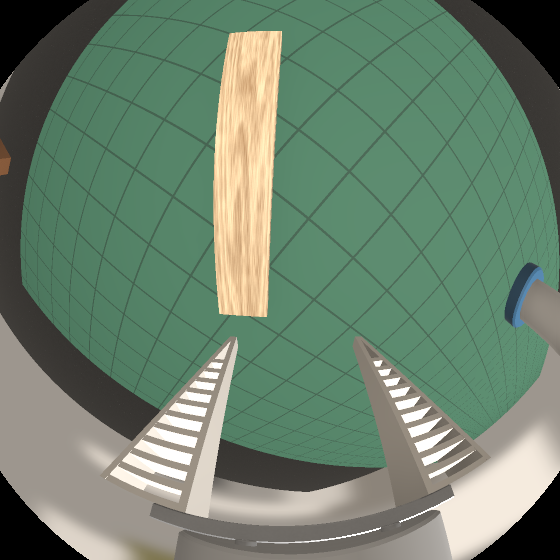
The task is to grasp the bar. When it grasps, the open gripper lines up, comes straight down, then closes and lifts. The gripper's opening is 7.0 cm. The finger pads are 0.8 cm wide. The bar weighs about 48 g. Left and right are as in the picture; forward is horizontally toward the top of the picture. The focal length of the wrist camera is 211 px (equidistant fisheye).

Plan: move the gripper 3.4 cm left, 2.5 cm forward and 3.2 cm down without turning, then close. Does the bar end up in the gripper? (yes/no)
yes

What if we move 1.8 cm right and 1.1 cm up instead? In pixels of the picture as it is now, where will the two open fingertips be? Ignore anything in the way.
[266, 356] and [386, 351]

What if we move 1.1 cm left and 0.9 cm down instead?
[223, 331] and [334, 333]

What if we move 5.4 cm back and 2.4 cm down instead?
[249, 372] and [333, 371]
